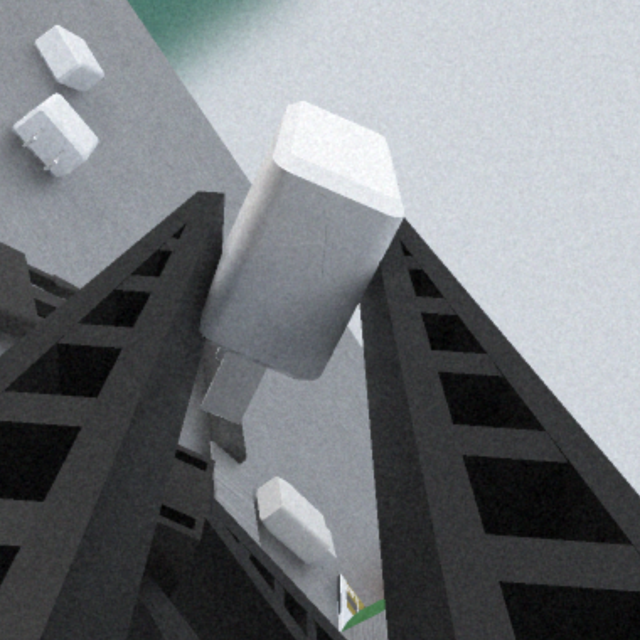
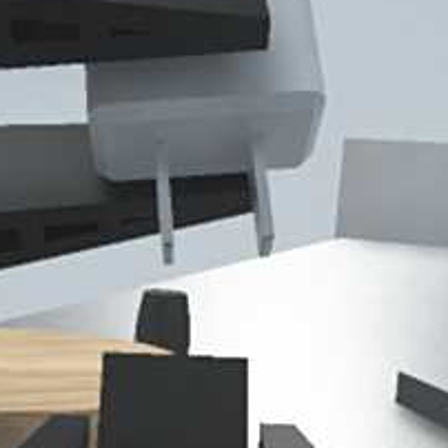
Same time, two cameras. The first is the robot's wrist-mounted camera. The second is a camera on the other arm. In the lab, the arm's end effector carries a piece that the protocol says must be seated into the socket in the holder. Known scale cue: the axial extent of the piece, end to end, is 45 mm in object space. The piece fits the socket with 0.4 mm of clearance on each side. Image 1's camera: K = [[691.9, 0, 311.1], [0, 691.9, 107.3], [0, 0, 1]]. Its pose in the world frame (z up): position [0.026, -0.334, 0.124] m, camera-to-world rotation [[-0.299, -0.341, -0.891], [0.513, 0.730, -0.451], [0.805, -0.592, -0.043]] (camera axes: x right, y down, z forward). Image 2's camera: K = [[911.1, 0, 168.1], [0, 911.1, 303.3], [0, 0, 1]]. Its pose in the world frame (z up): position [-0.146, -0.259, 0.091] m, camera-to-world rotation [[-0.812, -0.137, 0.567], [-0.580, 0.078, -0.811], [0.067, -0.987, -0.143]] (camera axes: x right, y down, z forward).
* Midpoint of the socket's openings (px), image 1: (180,485)
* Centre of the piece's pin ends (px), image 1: (226,387)
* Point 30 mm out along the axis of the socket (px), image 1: (266,322)
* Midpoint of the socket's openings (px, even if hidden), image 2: (176,364)
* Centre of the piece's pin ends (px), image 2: (217,252)
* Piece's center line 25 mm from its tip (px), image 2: (200,88)
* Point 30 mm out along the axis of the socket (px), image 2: (184,147)
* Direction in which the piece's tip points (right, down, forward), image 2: [0.08, 0.93, -0.36]
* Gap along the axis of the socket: 0.015 m
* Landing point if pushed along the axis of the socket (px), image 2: (215,365)
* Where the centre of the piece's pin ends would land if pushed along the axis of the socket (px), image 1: (186,465)
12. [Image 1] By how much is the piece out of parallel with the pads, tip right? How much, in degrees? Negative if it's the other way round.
-20
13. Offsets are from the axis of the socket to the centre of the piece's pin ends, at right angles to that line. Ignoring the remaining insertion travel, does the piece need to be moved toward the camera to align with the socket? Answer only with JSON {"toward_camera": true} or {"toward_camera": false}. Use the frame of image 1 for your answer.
{"toward_camera": true}
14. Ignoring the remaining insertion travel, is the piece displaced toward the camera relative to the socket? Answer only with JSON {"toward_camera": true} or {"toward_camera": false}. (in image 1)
{"toward_camera": false}
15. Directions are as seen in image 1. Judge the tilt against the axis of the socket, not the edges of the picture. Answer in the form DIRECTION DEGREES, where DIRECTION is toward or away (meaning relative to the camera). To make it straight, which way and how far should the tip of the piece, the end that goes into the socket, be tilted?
toward 7
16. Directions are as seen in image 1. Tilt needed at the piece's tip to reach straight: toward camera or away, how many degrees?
Toward, 7°
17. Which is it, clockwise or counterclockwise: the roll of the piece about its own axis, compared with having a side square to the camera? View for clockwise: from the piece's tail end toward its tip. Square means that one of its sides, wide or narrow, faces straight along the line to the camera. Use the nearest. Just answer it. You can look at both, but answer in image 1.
Counterclockwise
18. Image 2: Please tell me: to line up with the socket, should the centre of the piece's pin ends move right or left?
Left
